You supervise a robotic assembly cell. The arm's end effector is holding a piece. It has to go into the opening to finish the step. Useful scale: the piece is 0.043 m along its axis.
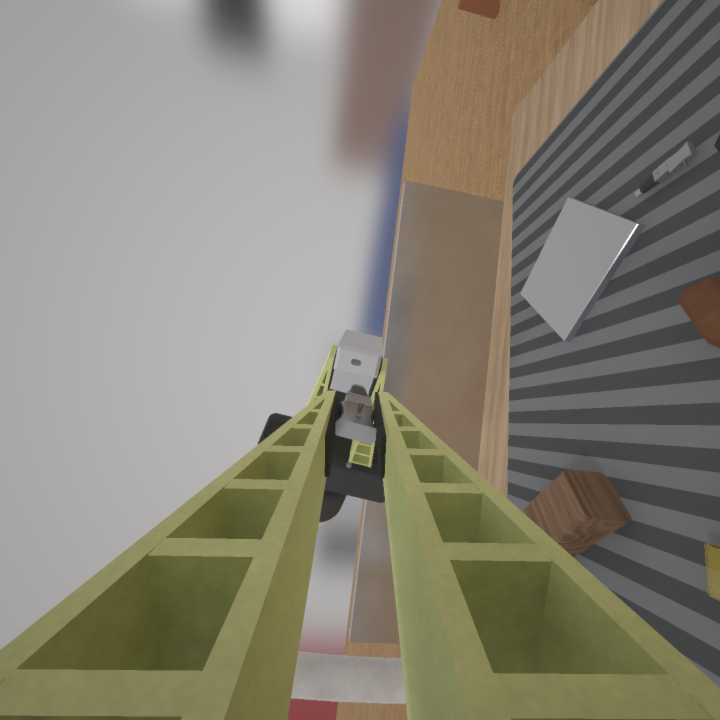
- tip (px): (357, 388)
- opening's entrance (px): (356, 362)
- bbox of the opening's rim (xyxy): [350, 358, 361, 366]
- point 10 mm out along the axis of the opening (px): (354, 367)
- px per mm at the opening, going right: 1.6
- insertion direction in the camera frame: [0.05, -0.27, 0.96]
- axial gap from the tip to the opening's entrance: 63.1 mm
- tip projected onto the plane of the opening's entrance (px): (364, 351)
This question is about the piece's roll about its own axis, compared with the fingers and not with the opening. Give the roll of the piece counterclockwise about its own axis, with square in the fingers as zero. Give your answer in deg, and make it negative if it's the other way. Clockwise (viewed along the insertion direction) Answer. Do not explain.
-14
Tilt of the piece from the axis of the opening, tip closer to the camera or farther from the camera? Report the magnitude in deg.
3 degrees farther
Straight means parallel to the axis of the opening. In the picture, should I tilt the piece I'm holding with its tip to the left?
No
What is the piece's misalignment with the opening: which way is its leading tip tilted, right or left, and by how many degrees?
Left, 2 degrees
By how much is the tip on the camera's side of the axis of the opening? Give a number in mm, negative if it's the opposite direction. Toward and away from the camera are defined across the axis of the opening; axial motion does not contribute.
8.2
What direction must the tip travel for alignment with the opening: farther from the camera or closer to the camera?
farther
